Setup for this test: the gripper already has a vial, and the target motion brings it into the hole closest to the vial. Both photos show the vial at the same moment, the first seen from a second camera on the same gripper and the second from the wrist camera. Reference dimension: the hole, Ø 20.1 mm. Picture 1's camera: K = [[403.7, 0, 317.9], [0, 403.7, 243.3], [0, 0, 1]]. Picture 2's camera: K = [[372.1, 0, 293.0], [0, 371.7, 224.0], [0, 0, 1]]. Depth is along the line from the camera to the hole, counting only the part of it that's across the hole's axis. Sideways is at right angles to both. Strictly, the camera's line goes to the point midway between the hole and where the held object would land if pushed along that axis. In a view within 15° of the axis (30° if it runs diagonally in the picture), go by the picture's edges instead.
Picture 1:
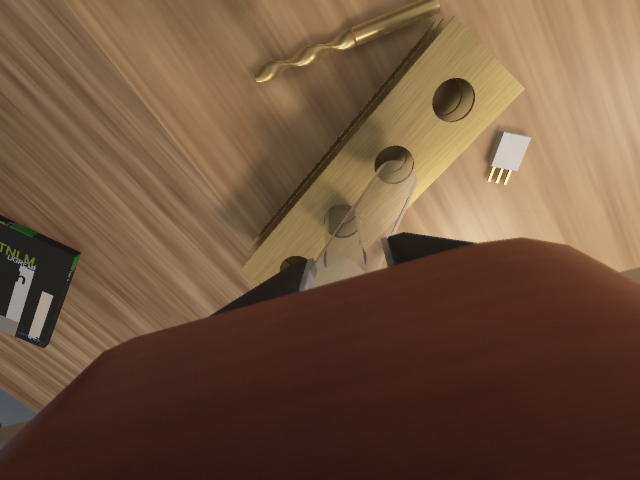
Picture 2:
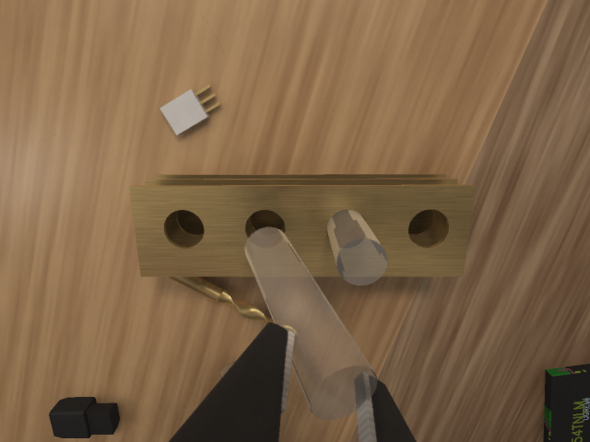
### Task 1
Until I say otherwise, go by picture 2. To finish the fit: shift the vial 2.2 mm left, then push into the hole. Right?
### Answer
No. Swing the vial's tail end 21.1 degrees left and 6.1 degrees to the near side, pivoting on its tip. Then make that move, and slide it straight in.
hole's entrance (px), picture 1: x=394, y=165
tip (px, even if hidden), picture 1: x=396, y=179
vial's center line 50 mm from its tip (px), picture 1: x=365, y=233
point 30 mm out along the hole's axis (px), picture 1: x=403, y=182
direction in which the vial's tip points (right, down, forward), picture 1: [0.37, -0.52, 0.77]
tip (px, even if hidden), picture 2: x=266, y=245
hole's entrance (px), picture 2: x=265, y=229
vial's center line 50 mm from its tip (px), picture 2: x=304, y=319
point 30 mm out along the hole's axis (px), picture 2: x=259, y=250
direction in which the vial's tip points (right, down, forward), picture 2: [-0.32, -0.44, 0.84]
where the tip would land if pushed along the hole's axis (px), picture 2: x=269, y=231
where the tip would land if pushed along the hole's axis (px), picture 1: x=390, y=167
